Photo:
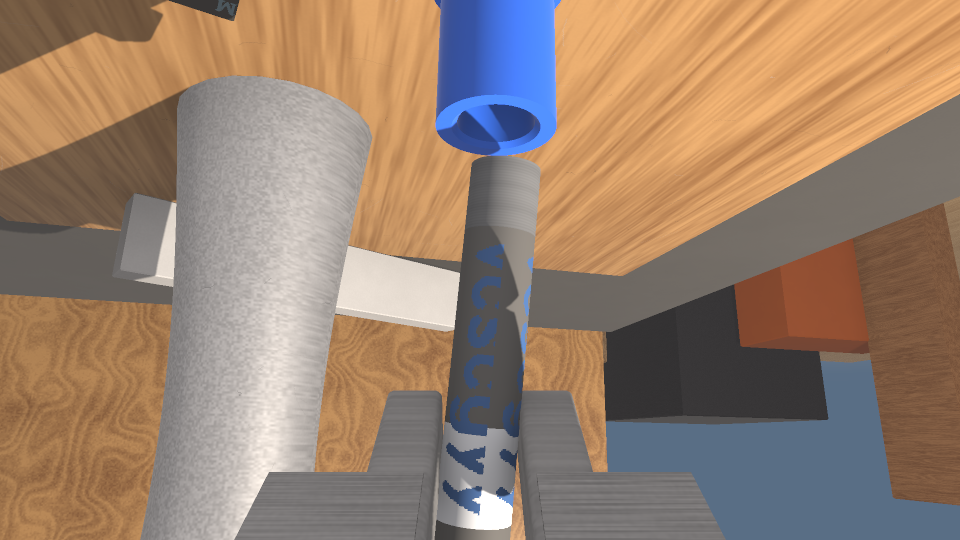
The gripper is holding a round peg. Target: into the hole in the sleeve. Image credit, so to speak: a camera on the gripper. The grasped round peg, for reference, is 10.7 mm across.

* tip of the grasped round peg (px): (505, 168)
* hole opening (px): (495, 128)
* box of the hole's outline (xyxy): [457, 107, 535, 146]
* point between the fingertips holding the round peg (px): (480, 421)
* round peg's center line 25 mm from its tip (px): (490, 330)
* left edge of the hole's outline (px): (457, 128)
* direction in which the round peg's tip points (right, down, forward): [0.10, -0.98, 0.18]
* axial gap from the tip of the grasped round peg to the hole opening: 0.6 cm
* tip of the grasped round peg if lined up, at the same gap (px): (495, 162)
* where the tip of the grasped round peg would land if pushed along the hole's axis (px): (506, 135)

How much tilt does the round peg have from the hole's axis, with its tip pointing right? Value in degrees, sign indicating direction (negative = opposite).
4.7

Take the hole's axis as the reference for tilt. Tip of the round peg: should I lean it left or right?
Left.

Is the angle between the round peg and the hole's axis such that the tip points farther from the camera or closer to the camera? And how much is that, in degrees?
5.6 deg closer

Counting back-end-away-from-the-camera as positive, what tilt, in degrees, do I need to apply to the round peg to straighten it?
-5.6 degrees

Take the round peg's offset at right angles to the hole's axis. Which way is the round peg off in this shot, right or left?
It's off to the right.

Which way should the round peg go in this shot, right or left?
It should go left.

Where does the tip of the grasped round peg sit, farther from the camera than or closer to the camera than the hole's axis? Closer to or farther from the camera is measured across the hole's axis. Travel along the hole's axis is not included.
farther

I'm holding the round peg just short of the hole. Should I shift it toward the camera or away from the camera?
I should shift it toward the camera.
